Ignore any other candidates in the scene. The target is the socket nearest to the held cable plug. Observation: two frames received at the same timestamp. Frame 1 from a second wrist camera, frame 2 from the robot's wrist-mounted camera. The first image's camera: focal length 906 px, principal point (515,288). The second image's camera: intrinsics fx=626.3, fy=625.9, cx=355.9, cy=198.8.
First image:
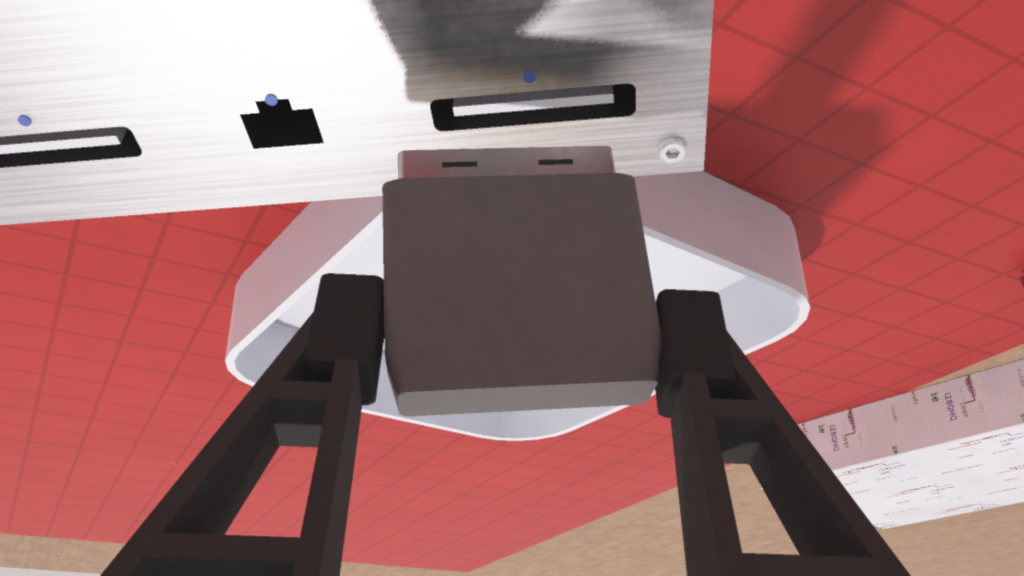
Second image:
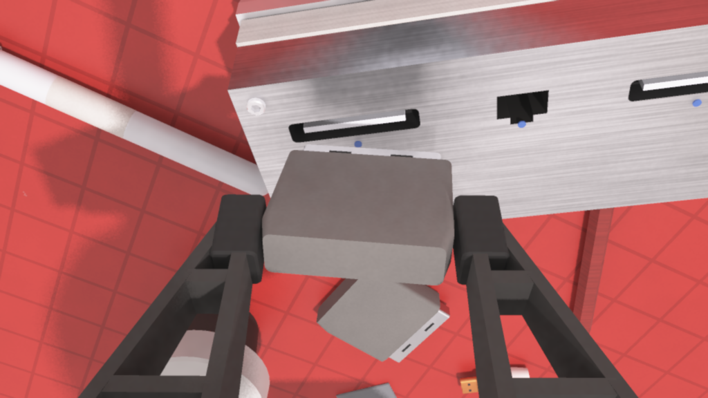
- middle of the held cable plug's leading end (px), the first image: (505,158)
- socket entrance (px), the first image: (532,108)
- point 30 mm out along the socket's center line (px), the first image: (534,238)
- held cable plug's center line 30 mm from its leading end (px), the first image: (521,337)
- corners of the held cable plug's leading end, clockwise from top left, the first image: (397,149), (613,144), (607,166), (398,171)
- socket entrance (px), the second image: (354,126)
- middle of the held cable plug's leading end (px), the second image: (371,158)
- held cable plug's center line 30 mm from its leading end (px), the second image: (358,232)
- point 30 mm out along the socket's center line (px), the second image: (352,216)
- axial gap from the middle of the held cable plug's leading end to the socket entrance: 12 mm
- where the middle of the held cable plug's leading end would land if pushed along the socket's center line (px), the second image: (371,124)
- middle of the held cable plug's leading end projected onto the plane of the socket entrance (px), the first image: (506,109)

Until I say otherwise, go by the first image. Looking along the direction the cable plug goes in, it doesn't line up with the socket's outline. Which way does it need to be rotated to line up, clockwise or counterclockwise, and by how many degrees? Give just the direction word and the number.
counterclockwise 10

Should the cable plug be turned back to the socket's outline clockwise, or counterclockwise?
counterclockwise

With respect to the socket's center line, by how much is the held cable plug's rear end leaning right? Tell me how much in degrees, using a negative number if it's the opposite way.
5

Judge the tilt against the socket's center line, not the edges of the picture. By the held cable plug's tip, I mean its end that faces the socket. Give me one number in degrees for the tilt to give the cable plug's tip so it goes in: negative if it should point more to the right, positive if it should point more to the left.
-5°

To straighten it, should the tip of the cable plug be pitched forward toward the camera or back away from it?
The tip should be pitched back away from the camera.

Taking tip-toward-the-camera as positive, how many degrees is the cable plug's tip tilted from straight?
15 degrees

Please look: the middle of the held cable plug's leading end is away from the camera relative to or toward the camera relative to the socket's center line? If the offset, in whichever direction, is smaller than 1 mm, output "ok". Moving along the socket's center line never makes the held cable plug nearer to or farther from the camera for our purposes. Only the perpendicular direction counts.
ok
